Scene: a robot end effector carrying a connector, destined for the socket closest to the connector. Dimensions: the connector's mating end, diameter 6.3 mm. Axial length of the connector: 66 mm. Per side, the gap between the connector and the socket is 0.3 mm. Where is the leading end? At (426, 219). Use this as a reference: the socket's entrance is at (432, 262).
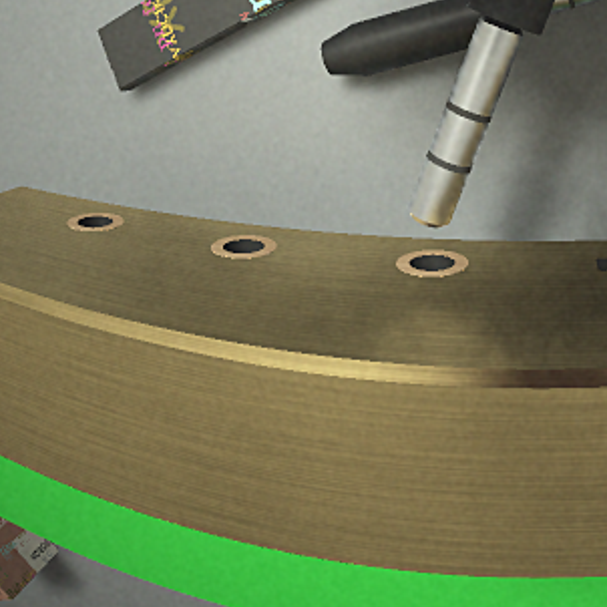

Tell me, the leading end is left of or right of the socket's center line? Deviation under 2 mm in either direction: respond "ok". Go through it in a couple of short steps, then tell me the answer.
Leading end at (426, 219), socket at (432, 262)
Gap along the axis ≈ 8.2 mm
Pushed straight in, it lands at (428, 273)
Its miss has a component of 3.9 px left
Scale that way ≈ 6.87 px/mm
Offset = 3.9 / 6.87 = 0.6 mm
Answer: ok

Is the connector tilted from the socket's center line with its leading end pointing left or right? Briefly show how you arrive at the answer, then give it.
Leading end at (426, 219)
30 mm back along its center line: (504, 20)
If it were straight, that would be at (423, 4)
The difference has a component of 79.9 px right
At about 7.44 px/mm, that's 79.9 / 7.44 = 10.7 mm
Its rear end leans asin(10.7 / 30) = 21° that way, so its leading end points left
Answer: Left

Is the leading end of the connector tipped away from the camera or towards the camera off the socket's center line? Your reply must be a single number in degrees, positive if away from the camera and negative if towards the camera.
5

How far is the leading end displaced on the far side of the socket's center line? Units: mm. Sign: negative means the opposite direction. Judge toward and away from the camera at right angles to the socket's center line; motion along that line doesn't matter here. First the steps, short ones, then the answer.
Leading end at (426, 219), socket at (432, 262)
Gap along the axis ≈ 8.2 mm
Pushed straight in, it lands at (428, 273)
Its miss has a component of 10.5 px towards the camera
Scale that way ≈ 2.54 px/mm
Offset = 10.5 / 2.54 = 4.1 mm
Answer: -4.1
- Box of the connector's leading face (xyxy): [411, 212, 441, 227]
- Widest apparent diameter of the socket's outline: 46 px
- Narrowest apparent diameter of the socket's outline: 17 px
